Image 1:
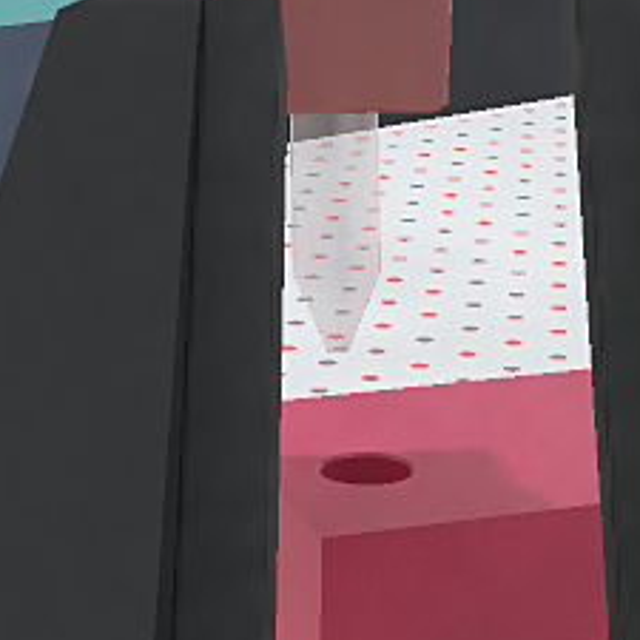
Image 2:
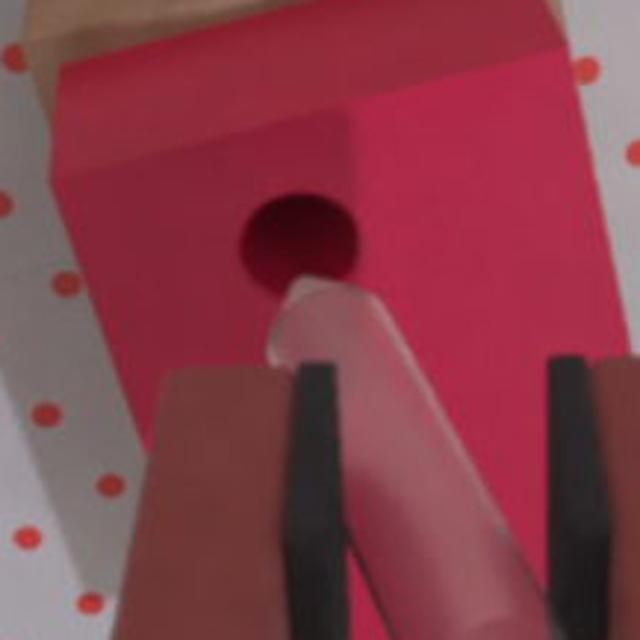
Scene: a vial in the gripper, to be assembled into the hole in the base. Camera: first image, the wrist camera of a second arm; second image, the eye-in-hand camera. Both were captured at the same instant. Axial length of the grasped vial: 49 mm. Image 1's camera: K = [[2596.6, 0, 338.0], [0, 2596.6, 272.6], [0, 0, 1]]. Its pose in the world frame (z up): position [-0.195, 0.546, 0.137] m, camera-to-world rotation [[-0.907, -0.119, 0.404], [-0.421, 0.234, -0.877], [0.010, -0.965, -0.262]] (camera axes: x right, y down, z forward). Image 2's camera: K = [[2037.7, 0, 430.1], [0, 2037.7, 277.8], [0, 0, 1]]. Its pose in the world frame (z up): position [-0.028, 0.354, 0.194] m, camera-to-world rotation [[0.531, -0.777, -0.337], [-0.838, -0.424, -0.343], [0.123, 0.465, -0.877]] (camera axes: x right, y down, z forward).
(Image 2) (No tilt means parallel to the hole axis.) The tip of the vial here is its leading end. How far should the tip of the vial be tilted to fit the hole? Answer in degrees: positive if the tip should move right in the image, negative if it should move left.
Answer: +9°
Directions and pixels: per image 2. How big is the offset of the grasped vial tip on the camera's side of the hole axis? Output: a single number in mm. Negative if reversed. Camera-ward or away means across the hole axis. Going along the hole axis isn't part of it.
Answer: 3.2
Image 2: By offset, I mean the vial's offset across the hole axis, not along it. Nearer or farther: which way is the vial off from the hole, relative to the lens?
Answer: Nearer
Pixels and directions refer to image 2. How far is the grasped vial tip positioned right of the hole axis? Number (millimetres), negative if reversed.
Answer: -0.1
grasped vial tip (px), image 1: [337, 350]
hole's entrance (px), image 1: [366, 468]
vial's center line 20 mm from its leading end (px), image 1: [334, 160]
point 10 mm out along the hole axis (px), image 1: [367, 378]
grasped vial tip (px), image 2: [305, 290]
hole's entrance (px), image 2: [300, 248]
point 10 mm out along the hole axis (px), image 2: [308, 306]
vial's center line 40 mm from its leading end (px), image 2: [456, 596]
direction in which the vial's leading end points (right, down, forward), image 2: [-0.27, -0.45, 0.85]
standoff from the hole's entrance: 13.4 mm
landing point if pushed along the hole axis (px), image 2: [294, 213]
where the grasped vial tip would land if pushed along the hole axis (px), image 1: [336, 470]
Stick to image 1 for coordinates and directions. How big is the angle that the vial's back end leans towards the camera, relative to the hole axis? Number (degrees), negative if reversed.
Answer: -9
